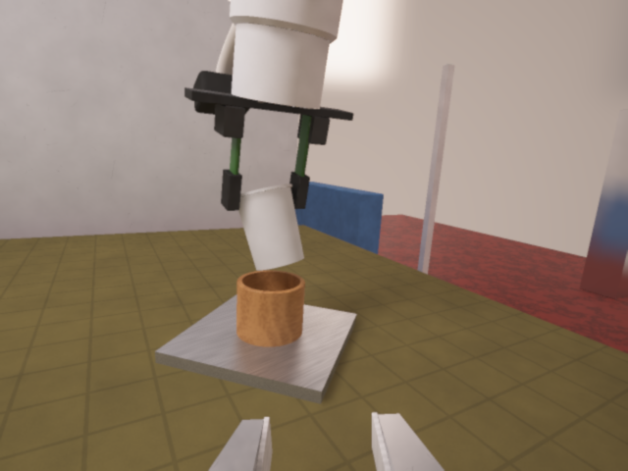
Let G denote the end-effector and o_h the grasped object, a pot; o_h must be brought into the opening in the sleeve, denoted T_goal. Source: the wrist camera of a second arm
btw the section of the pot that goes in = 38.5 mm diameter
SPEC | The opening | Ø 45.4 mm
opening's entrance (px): x=271, y=280
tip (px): x=280, y=263
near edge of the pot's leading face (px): x=279, y=266
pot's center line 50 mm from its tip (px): x=265, y=201
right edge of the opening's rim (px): x=300, y=281
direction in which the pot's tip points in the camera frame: [0.23, 0.97, 0.06]
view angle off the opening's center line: 70°
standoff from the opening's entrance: 12.4 mm
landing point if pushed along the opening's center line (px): x=279, y=278

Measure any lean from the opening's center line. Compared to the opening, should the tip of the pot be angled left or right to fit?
Left.

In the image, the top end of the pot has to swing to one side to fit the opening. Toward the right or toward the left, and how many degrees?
Toward the right, 16°

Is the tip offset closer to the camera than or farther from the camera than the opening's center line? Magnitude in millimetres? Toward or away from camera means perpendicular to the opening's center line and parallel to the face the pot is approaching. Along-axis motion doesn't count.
Unclear from this view: probably between 3.0 mm closer and 7.0 mm farther. A closer look or another angle would help.

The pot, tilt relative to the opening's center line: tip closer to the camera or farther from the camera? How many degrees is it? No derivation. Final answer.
closer, 10°

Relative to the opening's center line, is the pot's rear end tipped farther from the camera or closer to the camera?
farther
